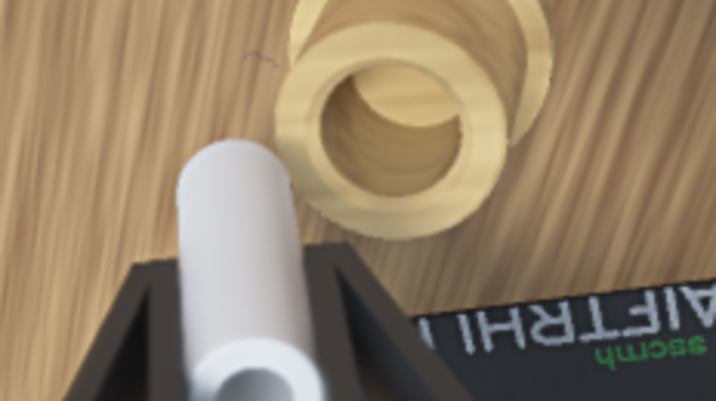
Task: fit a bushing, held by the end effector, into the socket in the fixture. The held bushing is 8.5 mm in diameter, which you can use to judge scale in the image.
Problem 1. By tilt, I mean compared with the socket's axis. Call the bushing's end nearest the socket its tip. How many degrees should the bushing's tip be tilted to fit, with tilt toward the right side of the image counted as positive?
14.2°

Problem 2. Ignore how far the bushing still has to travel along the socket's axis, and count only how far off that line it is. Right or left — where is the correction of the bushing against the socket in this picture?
Right

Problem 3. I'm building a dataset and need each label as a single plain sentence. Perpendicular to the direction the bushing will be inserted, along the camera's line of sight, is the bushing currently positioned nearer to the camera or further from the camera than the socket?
It is positioned further from the camera.

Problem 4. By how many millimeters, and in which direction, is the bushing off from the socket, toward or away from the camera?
4.9 mm away from the camera

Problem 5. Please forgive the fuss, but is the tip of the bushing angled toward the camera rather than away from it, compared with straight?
No

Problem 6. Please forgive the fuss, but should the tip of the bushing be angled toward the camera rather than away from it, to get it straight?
Yes

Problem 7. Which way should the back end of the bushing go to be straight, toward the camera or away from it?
Away from the camera, by 7.9°.
